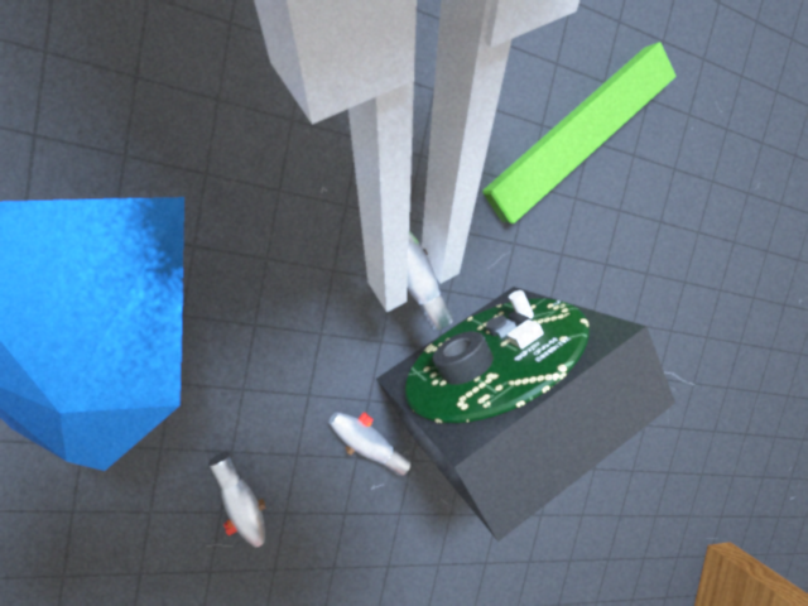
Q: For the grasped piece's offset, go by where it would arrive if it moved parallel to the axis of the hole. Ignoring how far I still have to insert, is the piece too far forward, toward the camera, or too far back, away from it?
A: It's too far back.

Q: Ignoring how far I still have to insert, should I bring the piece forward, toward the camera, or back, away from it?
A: I should bring it forward.

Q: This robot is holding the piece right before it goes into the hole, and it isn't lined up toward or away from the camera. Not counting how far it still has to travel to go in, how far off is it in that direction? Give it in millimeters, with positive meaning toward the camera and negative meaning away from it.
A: -1.7 mm
